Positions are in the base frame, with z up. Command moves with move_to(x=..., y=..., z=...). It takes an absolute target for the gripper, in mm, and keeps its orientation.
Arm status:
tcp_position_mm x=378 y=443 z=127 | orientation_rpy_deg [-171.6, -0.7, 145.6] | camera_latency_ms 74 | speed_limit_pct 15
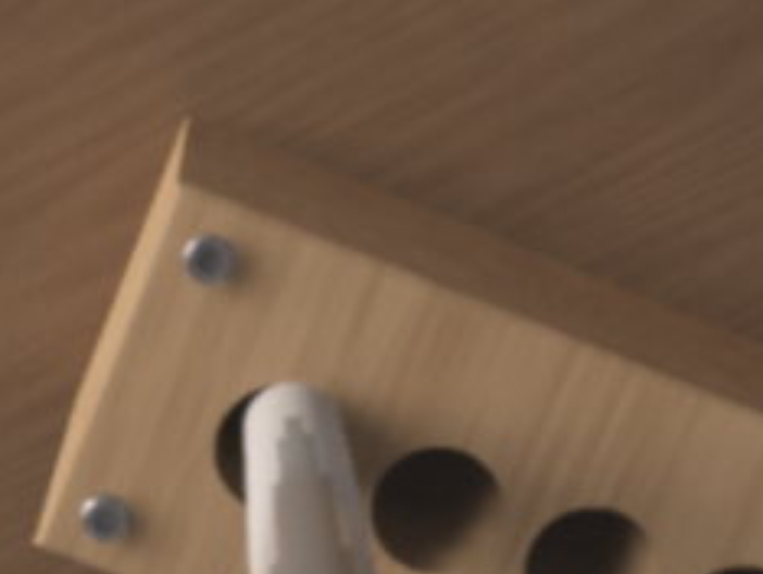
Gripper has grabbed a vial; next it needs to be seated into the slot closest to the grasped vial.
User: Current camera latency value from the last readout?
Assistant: 74 ms
